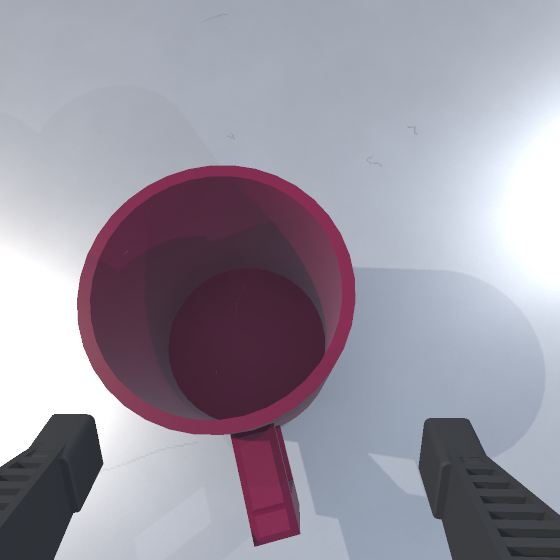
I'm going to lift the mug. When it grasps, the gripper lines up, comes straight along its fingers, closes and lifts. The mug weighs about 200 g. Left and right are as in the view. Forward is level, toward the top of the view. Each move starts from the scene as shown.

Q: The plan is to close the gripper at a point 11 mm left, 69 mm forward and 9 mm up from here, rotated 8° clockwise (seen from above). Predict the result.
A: It slips out of the fingers as they lift.

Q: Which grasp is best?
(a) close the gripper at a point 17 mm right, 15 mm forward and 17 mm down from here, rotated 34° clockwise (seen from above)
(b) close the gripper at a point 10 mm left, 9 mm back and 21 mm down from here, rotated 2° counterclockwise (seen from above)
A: (b)

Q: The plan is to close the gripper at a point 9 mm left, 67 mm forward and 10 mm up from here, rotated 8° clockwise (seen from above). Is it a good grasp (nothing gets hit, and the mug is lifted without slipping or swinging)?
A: No.

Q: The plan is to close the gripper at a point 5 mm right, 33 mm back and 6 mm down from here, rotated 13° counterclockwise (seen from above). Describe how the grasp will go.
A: The fingers miss it, and close on air.

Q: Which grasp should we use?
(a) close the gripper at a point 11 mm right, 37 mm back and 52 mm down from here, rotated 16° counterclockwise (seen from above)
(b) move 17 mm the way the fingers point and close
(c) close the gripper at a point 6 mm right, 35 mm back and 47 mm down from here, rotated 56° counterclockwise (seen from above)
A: (b)

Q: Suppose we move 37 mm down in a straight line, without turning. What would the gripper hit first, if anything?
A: Nothing

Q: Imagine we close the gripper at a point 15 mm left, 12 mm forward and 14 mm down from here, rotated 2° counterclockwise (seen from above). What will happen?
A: It's held firmly, and lifts cleanly.

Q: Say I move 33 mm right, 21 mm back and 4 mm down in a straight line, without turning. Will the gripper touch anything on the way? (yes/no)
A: no

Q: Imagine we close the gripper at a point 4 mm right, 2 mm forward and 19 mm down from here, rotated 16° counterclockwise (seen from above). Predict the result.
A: It's held firmly, and lifts cleanly.
